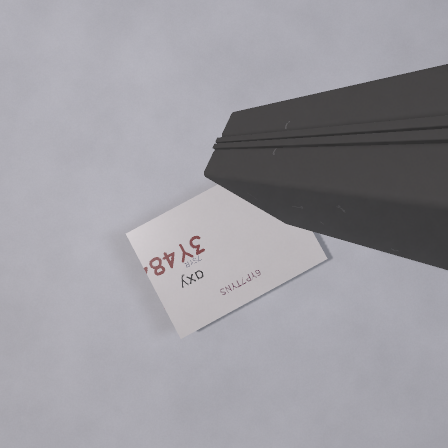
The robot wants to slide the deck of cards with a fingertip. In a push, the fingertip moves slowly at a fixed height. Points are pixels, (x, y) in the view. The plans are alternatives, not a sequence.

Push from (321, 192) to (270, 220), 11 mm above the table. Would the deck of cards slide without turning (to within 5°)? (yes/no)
yes

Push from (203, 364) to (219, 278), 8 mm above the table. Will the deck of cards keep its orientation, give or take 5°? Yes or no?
No

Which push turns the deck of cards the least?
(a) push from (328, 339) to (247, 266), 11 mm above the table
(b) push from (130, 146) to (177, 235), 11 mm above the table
(a)

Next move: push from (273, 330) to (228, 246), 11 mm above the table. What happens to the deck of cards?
It slides along with almost no turn.

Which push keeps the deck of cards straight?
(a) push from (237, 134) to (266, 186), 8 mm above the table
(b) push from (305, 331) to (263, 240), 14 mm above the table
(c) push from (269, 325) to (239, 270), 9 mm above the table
(c)

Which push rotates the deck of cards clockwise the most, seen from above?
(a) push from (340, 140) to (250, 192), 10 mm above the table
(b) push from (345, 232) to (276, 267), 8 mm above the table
(b)
